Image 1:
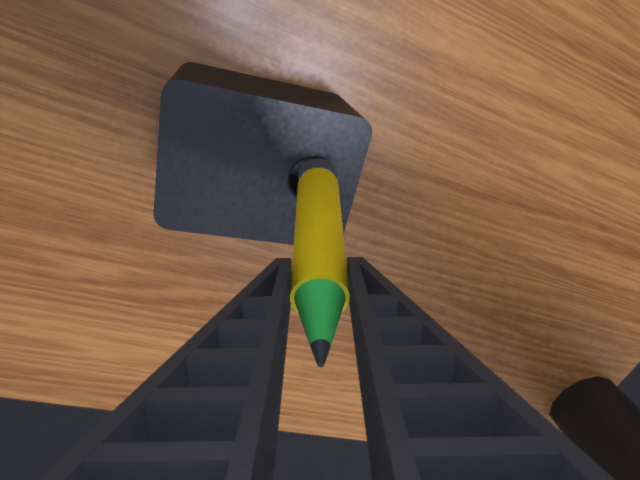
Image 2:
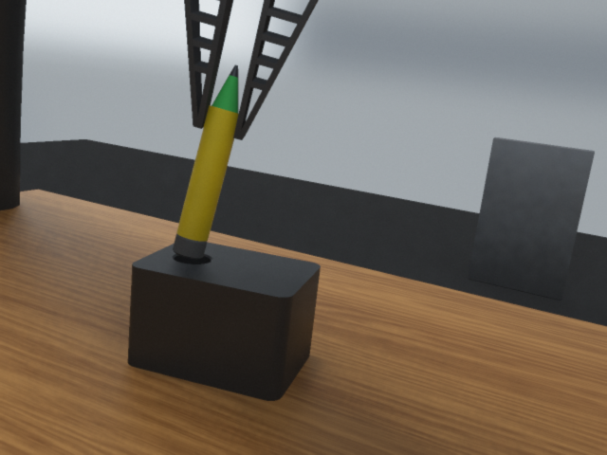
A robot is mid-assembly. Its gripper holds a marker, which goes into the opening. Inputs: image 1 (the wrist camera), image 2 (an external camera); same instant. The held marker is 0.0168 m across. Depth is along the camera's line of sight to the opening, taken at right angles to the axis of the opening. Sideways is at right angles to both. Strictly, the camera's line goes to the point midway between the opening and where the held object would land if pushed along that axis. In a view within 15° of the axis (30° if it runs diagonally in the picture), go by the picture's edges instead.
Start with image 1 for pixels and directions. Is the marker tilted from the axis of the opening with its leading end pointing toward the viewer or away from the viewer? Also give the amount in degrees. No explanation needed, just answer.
Toward, 0.9°

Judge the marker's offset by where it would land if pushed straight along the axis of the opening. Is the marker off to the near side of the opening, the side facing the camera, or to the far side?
near

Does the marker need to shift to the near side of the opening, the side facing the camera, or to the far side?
far

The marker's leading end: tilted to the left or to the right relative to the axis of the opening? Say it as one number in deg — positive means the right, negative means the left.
10.6

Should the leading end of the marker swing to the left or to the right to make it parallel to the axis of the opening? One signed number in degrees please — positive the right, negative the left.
-10.6
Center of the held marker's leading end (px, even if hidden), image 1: [318, 175]
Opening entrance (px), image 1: [312, 180]
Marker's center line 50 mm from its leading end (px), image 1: [318, 240]
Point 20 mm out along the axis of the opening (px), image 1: [319, 198]
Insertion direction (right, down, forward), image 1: [-0.17, -0.48, 0.86]
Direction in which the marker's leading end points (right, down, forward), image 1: [-0.01, -0.56, 0.83]
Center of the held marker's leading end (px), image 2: [187, 254]
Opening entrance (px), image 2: [192, 258]
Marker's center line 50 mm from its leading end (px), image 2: [210, 164]
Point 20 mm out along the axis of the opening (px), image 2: [195, 222]
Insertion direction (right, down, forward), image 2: [-0.11, 0.97, 0.24]
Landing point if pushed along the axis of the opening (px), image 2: [187, 259]
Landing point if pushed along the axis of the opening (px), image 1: [316, 173]
